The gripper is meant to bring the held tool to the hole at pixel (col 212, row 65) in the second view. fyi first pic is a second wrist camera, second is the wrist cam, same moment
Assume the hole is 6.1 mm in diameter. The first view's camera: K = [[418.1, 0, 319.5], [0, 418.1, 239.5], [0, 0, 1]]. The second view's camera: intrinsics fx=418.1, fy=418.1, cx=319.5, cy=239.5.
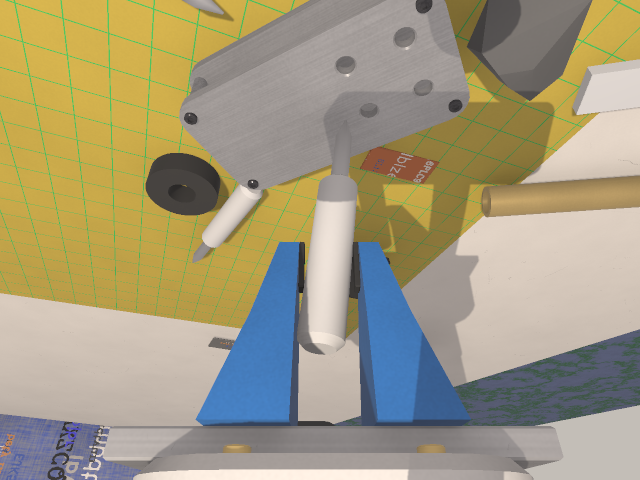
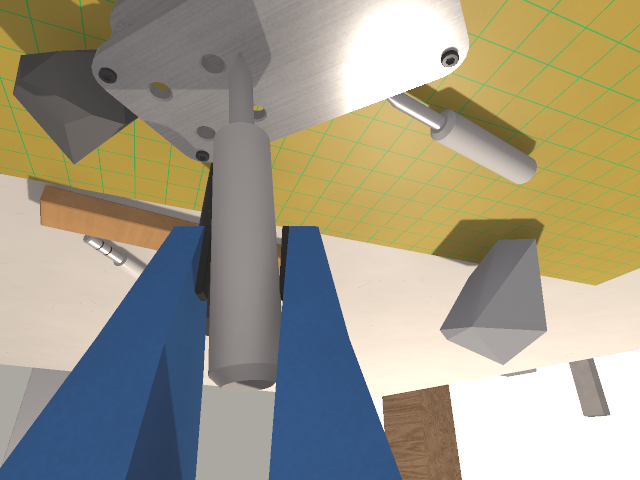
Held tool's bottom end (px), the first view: [345, 121]
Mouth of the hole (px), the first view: [369, 111]
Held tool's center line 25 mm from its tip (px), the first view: [339, 173]
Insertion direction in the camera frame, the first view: [0.00, -0.82, 0.58]
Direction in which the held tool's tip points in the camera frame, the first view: [0.11, -0.83, 0.55]
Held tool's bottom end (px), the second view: [240, 53]
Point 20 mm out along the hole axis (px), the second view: [202, 121]
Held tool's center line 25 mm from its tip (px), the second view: [241, 122]
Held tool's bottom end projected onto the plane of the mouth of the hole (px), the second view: [240, 53]
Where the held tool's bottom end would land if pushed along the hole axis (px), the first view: [345, 120]
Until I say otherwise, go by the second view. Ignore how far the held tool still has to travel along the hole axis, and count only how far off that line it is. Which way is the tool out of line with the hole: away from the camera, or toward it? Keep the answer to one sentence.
It is out of line toward the camera.
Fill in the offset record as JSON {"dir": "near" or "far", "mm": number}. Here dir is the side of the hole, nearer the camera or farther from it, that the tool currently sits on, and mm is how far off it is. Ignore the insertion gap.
{"dir": "near", "mm": 6}
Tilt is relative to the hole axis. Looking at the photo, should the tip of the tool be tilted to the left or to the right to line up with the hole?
To the right.
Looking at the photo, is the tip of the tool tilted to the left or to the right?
To the left.
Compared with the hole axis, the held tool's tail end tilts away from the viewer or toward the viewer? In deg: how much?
4° toward
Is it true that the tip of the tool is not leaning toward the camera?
Yes
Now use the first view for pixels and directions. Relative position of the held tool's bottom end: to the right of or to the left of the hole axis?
Left
